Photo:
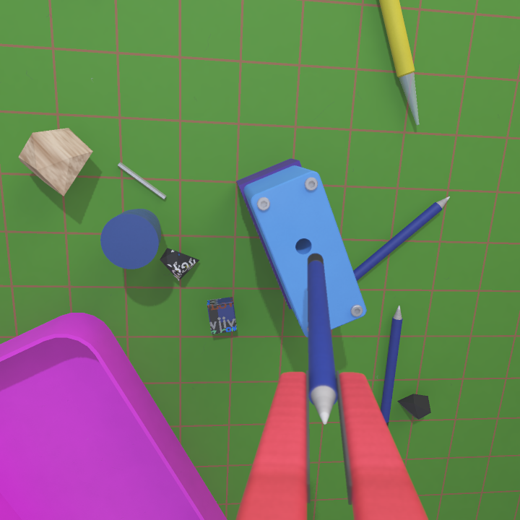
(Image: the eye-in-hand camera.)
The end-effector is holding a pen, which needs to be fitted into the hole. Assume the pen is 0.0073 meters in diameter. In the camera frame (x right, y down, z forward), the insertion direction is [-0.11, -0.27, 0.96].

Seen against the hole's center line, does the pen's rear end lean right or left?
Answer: Left

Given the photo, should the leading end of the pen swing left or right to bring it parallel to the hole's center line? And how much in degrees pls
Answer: Left, 11 deg

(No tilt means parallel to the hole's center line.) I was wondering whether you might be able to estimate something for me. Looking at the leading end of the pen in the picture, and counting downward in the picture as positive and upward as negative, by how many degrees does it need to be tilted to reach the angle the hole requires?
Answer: +6°

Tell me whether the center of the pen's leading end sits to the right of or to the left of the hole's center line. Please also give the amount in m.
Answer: 0.0000 m
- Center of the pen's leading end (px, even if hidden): (315, 259)
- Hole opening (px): (303, 246)
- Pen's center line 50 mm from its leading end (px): (318, 310)
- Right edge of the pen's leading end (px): (321, 260)
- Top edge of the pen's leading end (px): (315, 254)
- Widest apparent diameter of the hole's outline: 17 px
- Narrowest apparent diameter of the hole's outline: 16 px
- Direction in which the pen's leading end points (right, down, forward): [0.09, -0.36, 0.93]
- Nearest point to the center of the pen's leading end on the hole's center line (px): (315, 259)
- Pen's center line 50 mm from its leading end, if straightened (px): (347, 297)
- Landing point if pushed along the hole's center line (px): (303, 246)
